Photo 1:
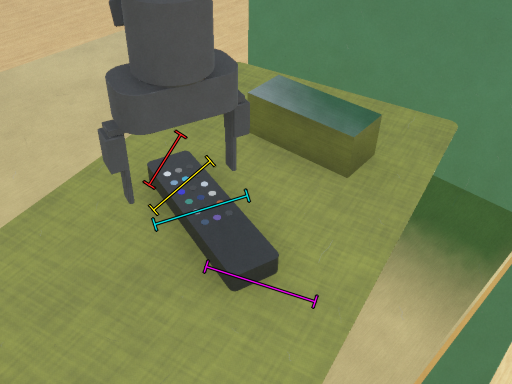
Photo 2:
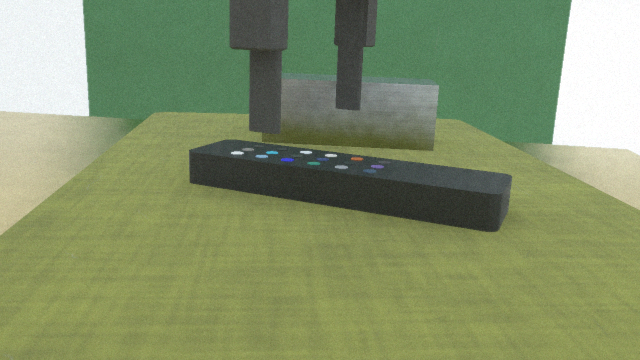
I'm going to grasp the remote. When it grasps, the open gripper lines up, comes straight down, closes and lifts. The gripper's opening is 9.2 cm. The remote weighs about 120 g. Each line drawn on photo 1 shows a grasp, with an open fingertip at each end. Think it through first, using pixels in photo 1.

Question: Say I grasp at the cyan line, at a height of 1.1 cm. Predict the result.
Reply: Open fingertips: [154, 224] and [247, 195]
Way in: clear.
The fingers overlap it by 0.7 cm from their tips.
Width at the pads: 4.6 cm
Once gripped, the pads press on it head-on.
Weight: about 120 g
Center of mass: [207, 212], 0.3 cm horizontally from the middle of where it's gripped
The pads can hold that.
Answer: It's held firmly, and lifts cleanly.
